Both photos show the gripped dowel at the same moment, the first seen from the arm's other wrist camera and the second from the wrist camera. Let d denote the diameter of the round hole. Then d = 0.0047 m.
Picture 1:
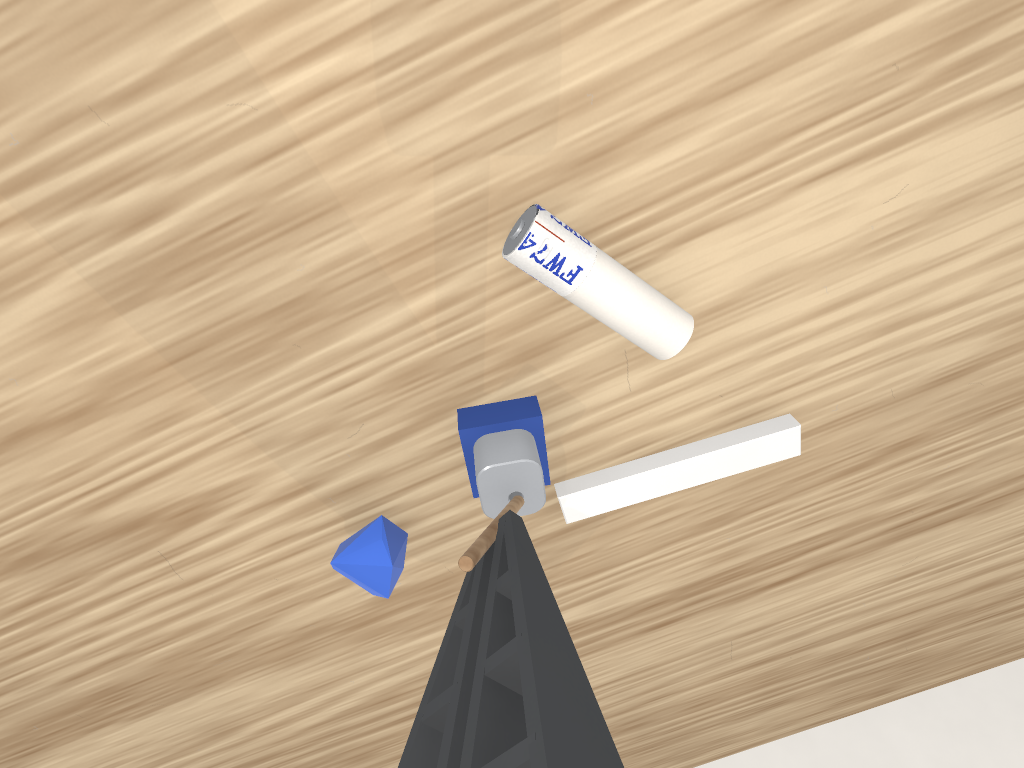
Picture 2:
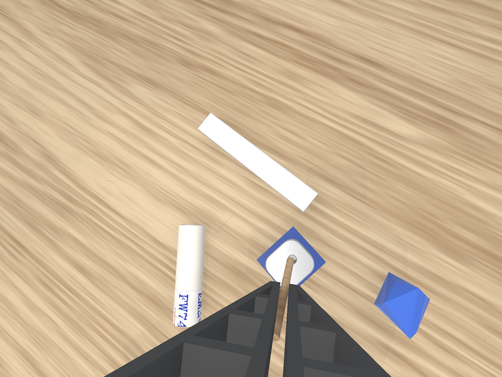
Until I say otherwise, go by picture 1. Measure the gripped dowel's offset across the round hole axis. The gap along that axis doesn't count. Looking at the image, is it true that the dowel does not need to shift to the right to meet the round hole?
Yes
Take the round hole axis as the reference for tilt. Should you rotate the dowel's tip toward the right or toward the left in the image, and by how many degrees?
Toward the left, 19°
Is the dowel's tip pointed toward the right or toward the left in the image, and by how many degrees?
Toward the right, 19°
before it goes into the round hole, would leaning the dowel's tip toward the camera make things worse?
no
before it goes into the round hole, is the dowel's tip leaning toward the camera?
no
